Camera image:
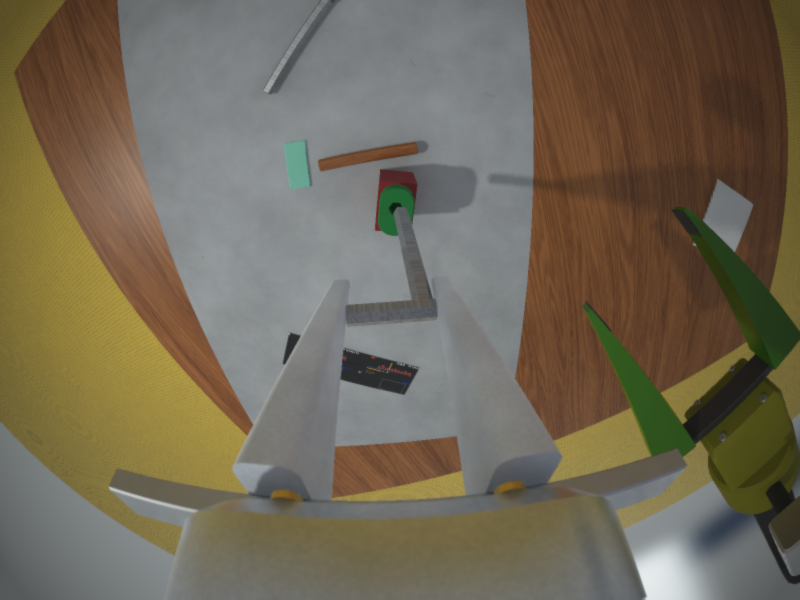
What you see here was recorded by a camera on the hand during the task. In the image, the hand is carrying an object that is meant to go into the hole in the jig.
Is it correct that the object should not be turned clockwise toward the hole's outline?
No

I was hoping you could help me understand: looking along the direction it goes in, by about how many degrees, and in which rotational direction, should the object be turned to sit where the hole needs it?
7° clockwise

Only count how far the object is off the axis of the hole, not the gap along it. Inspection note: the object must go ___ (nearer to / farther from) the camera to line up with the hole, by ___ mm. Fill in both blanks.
Farther from, 3.3 mm

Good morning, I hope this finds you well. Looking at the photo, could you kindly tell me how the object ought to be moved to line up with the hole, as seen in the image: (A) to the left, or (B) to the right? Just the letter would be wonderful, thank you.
A

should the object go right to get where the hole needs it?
no

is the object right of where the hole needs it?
yes

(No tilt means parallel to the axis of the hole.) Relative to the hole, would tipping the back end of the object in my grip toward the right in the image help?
No

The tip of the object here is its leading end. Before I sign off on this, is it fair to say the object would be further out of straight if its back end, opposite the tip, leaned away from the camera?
Yes

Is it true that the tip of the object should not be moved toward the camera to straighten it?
Yes

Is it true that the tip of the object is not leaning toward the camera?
No
